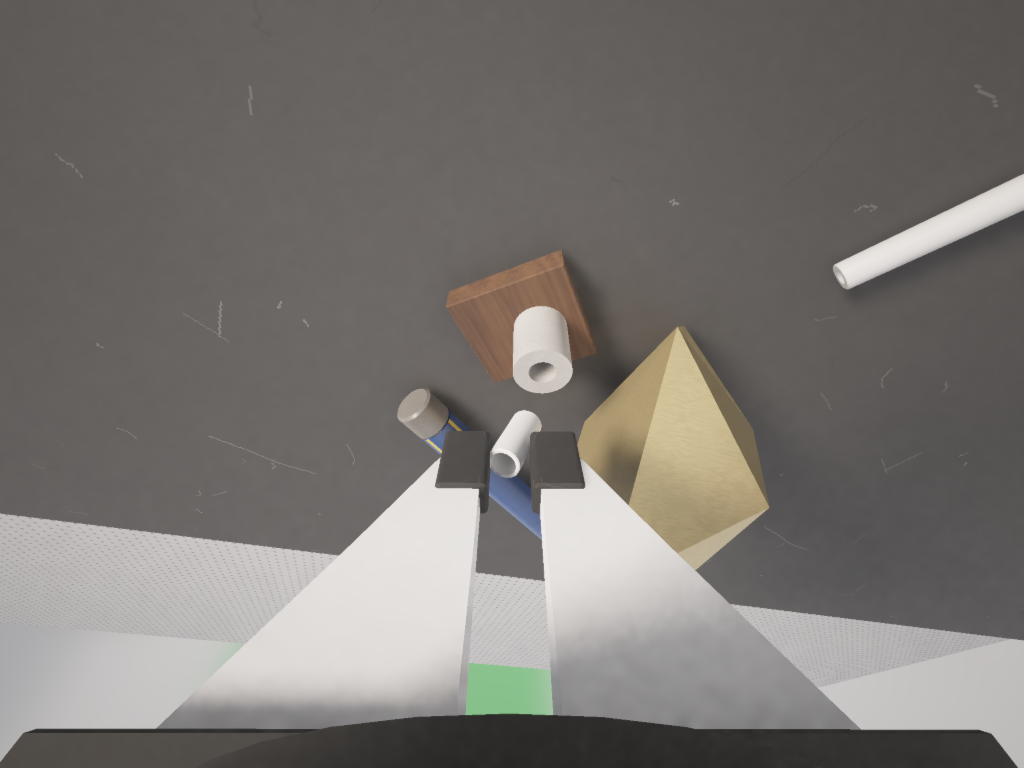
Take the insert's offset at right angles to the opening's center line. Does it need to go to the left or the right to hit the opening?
right
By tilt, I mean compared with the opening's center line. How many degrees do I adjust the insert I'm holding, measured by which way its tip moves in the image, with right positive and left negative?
-17°
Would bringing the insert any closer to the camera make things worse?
Yes
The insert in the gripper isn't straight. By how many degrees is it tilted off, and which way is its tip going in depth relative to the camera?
19°, tip away from the camera
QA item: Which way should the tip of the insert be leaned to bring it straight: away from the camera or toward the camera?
The tip should be leaned 19° toward the camera.
